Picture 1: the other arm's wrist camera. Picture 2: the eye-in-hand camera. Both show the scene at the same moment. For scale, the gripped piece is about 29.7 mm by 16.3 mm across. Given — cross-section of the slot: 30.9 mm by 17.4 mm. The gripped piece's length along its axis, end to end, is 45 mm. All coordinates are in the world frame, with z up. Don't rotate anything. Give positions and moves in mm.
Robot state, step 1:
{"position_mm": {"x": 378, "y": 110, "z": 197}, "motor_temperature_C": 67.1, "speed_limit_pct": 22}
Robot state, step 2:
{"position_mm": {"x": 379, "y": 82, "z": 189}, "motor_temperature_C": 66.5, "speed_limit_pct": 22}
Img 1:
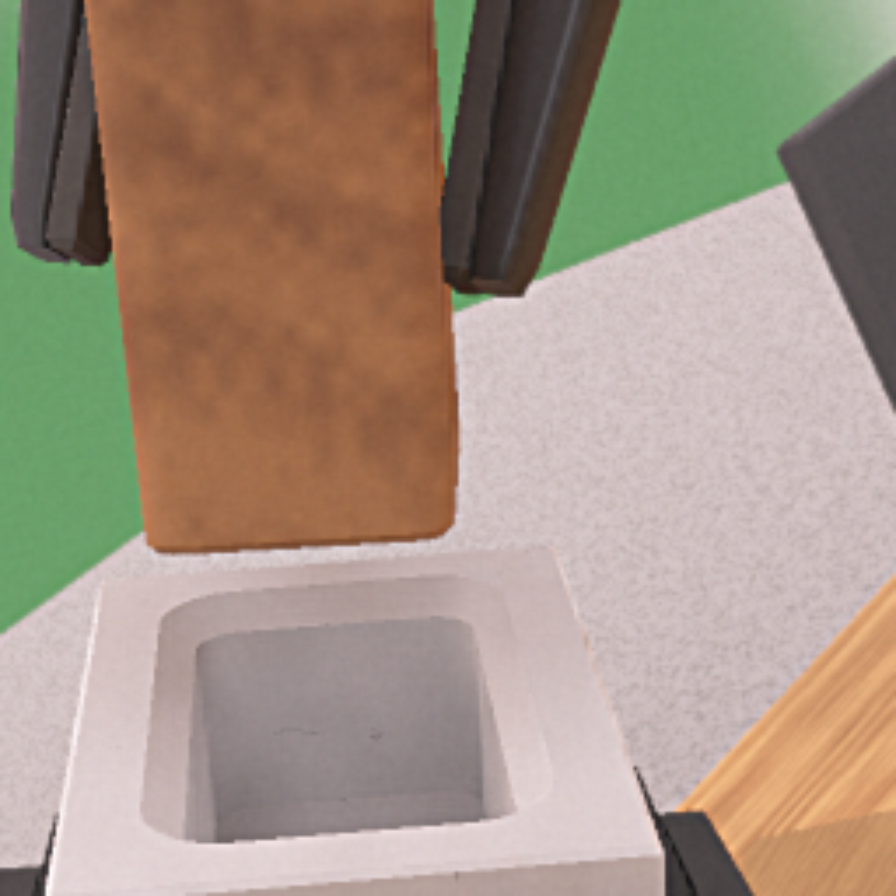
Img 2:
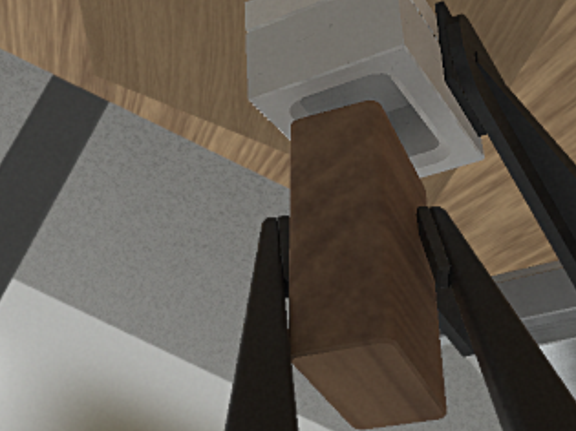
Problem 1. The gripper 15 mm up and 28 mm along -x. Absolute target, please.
{"x": 351, "y": 82, "z": 204}

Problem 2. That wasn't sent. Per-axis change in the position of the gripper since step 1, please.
{"x": 1, "y": -28, "z": -8}

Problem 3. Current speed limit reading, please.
22%
